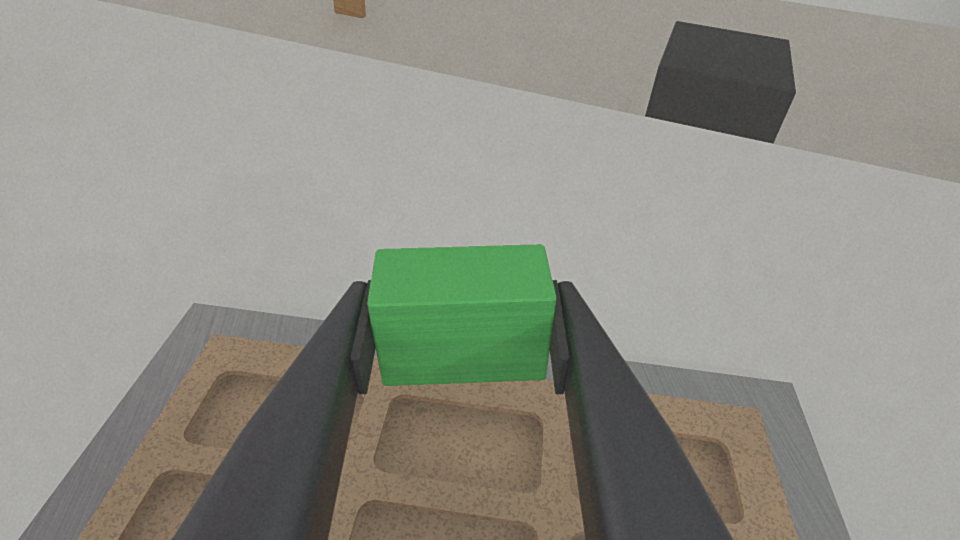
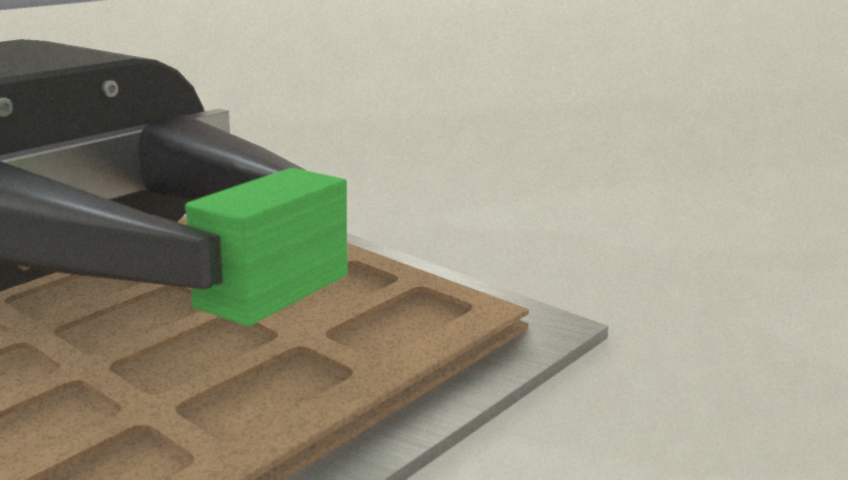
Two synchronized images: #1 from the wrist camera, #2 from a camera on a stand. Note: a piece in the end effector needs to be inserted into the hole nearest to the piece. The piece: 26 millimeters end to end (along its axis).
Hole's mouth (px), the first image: (461, 440)
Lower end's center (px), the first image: (463, 353)
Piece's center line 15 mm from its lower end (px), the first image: (462, 309)
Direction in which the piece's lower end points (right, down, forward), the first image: [0.00, 0.76, 0.65]
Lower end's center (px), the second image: (273, 290)
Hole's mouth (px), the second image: (267, 389)
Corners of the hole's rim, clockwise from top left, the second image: (169, 408), (300, 343), (359, 372), (227, 445)
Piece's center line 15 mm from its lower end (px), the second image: (271, 234)
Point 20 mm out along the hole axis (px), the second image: (260, 322)
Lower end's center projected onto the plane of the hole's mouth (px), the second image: (282, 394)
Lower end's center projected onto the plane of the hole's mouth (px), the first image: (459, 424)
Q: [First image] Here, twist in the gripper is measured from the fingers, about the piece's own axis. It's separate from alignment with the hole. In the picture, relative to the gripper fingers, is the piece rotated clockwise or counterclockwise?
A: It's rotated counterclockwise.
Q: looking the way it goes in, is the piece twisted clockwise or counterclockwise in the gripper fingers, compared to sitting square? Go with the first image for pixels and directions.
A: counterclockwise
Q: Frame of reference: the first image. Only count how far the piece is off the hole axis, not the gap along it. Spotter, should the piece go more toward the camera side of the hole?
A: Yes
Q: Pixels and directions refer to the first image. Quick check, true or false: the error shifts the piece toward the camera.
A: False
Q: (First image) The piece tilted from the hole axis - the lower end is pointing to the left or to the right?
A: Right
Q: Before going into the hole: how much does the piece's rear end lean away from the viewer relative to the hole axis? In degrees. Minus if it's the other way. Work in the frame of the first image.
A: 0
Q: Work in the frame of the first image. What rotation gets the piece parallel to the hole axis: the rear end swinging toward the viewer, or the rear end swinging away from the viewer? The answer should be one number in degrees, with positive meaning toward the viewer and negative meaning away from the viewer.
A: 0
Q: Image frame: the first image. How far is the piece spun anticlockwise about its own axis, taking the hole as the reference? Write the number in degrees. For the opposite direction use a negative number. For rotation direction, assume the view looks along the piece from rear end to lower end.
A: 10
